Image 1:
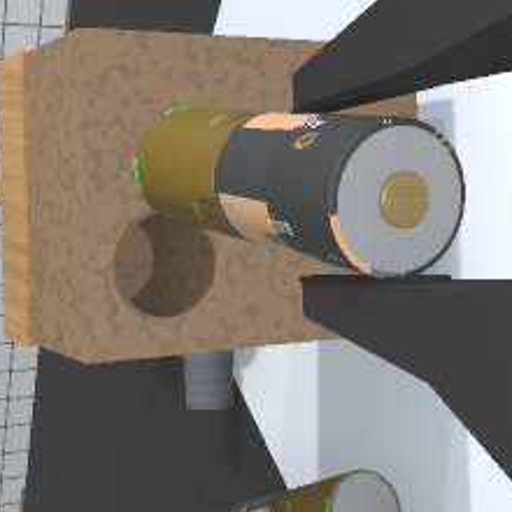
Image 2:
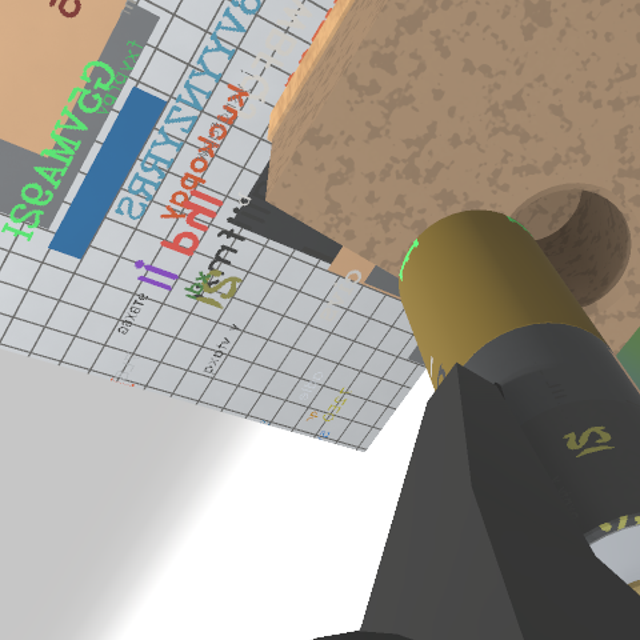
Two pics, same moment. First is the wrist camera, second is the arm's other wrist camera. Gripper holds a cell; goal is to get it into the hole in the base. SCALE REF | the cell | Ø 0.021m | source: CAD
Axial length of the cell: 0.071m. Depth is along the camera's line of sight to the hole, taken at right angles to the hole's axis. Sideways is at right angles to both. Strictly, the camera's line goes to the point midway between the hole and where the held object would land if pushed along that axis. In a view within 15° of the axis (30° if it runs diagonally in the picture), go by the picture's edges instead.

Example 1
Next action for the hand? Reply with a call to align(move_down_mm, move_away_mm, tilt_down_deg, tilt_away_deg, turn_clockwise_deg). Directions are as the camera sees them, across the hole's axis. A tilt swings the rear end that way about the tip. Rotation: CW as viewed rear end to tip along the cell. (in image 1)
align(19.6, 6.6, -6, 0, 0)
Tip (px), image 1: [186, 164]
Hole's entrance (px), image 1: [170, 265]
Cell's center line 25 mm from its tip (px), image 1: [246, 174]
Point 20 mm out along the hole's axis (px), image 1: [211, 269]
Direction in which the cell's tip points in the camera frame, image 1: [-0.48, -0.08, 0.87]
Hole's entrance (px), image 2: [568, 255]
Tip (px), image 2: [470, 277]
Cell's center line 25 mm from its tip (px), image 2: [513, 361]
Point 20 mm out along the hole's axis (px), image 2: [597, 301]
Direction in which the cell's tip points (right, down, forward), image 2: [-0.10, -0.50, 0.86]
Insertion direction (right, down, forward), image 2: [-0.01, -0.45, 0.90]
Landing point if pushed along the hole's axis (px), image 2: [450, 224]
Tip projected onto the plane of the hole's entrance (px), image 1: [141, 168]
